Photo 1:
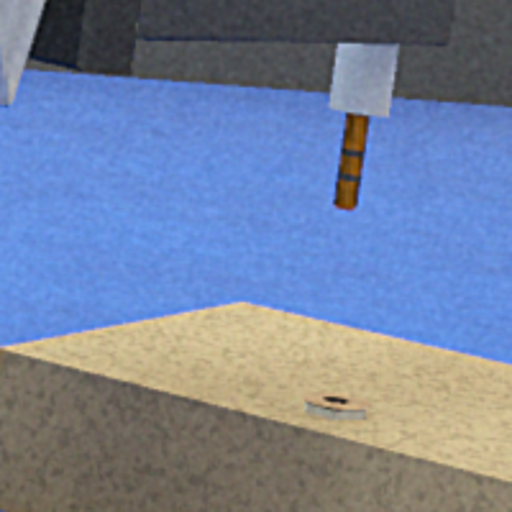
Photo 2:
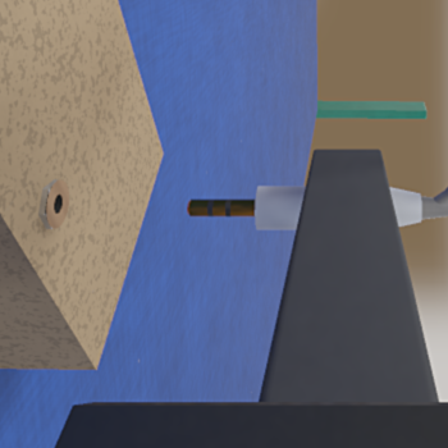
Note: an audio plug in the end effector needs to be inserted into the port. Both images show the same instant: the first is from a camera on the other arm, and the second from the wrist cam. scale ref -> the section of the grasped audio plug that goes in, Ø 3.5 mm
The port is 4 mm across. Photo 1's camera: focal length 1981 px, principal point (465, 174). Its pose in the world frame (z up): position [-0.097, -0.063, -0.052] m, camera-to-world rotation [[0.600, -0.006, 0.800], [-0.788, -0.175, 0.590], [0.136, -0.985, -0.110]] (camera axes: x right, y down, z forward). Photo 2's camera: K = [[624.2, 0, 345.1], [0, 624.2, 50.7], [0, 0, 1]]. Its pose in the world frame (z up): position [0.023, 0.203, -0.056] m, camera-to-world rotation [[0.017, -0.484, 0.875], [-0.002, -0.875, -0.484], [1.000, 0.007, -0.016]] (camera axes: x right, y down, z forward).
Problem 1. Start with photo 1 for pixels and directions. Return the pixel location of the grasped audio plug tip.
(344, 209)
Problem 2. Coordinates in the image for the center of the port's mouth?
(336, 400)
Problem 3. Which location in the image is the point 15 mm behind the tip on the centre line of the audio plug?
(359, 104)
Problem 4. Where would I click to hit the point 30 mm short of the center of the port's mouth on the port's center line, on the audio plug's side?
(363, 194)
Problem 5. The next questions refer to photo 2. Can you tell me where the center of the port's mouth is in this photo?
(58, 203)
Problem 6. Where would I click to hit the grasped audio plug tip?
(188, 207)
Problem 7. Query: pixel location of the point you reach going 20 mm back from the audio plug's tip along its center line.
(287, 207)
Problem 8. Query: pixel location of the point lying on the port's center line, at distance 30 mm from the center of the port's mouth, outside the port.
(202, 205)
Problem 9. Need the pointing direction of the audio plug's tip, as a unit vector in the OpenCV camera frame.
[-1.00, 0.00, 0.00]
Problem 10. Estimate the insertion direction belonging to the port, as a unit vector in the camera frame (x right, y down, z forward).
[-1.00, -0.01, 0.02]
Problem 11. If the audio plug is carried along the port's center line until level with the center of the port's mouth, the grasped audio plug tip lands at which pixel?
(52, 206)
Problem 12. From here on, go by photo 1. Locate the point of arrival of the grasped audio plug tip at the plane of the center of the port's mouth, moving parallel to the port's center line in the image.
(319, 399)
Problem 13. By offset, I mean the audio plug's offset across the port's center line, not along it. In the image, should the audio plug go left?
No
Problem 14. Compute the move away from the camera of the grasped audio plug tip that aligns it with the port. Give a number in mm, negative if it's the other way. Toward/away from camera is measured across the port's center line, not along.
1
